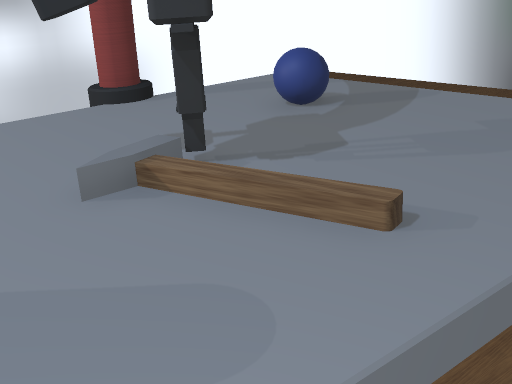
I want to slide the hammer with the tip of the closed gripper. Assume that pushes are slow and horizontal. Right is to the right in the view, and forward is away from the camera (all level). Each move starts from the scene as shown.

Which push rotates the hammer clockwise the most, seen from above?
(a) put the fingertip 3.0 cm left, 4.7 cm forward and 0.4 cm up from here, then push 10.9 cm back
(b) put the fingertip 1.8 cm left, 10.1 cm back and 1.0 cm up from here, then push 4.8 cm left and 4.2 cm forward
(b)

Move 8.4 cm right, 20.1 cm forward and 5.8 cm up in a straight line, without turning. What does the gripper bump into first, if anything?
Nothing
